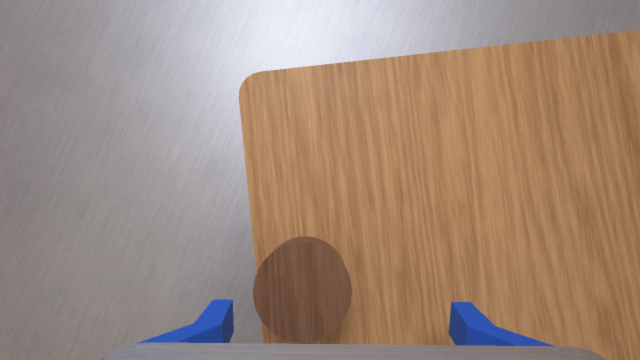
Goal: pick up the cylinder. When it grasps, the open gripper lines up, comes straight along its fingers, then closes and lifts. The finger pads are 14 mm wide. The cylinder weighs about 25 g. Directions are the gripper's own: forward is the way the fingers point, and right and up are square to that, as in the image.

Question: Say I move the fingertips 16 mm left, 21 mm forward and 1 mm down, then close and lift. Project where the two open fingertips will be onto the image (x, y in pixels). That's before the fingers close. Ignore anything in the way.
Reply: (210, 290) and (398, 292)

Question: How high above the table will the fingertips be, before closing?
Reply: 19 mm

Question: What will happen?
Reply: It's held firmly, and lifts cleanly.
